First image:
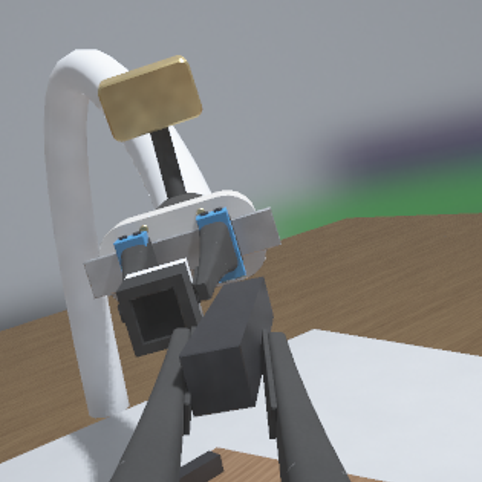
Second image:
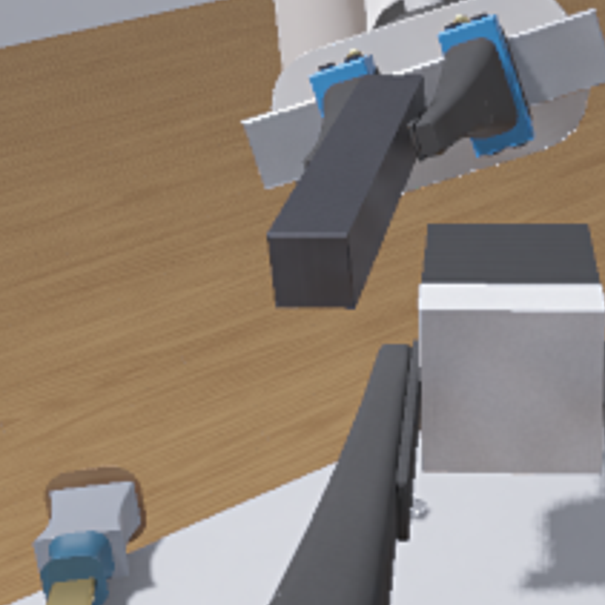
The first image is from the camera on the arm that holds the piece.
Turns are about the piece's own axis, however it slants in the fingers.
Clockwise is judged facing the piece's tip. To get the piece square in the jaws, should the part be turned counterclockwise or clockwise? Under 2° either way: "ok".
counterclockwise
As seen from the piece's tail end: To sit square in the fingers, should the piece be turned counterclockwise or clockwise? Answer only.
clockwise
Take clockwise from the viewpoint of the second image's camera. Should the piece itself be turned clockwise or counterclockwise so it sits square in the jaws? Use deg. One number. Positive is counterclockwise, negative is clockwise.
15
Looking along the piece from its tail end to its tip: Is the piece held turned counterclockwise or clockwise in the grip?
counterclockwise
